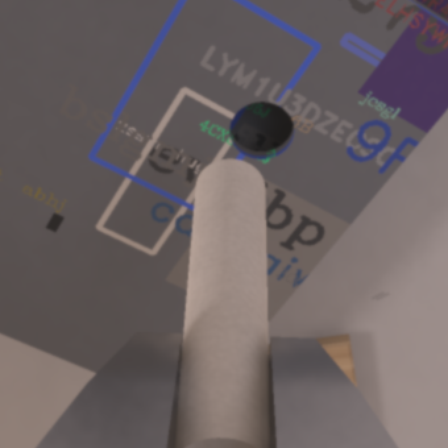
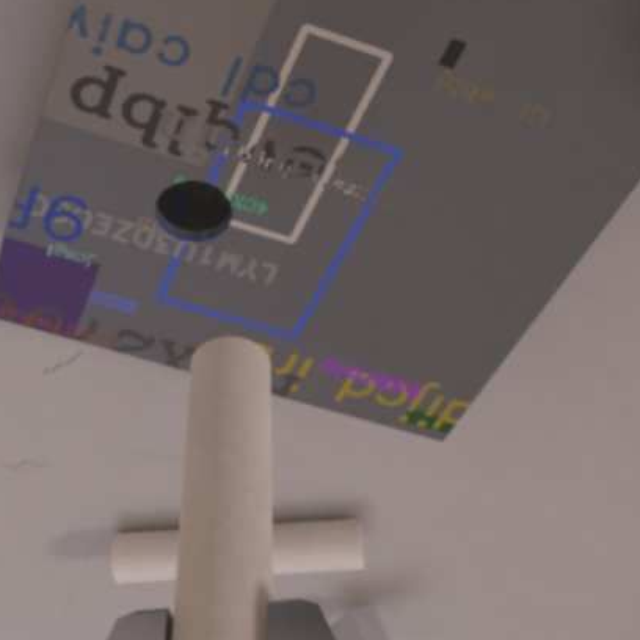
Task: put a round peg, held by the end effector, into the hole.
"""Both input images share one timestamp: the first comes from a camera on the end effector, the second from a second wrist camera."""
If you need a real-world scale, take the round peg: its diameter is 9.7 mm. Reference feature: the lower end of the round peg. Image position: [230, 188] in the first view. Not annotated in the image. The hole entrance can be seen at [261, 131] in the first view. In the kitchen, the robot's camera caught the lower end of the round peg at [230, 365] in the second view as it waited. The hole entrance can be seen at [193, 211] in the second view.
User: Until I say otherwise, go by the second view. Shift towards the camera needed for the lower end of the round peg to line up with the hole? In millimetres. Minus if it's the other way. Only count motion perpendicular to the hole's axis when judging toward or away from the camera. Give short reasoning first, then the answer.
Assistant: The second view: tip at [230, 365], hole at [193, 211]
The first view: tip at [230, 188], hole at [261, 131]
Let g be the gap along the axis, d the offset away from the second view's camera, and s the offset to the right in the second view
s ≈ 6.0 mm
In the second view it looks 18.1 mm out along the axis: 0.61 g + 0.79 d - 0.03 s = 18.1
In the first view it looks 7.7 mm out along the axis: 0.49 g - 0.83 d - 0.25 s = 7.7
Solving: g = 25.1 mm, d = 3.7 mm
=> +3.7

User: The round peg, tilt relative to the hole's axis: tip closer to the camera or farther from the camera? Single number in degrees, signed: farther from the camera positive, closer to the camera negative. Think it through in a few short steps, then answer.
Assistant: If it were straight, the round peg would be seen about 46° from end-on
It's seen about 45° from end-on
Its rear end leans 46 - 45 = 1° closer to the camera, so its tip points farther from the camera
=> +1
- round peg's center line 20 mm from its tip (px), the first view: [227, 279]
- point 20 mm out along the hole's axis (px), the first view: [264, 199]
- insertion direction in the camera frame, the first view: [0.00, -0.64, 0.77]
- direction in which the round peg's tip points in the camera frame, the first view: [0.01, -0.65, 0.76]
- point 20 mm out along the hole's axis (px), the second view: [185, 311]
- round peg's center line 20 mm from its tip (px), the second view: [226, 498]
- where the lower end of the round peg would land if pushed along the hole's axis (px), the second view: [235, 235]
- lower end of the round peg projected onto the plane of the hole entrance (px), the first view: [232, 103]

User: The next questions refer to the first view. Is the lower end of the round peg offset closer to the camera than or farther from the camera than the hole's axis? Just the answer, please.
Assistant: closer

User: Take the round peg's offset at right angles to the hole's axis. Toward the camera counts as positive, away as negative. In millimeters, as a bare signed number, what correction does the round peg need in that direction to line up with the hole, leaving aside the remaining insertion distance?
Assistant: -5.1
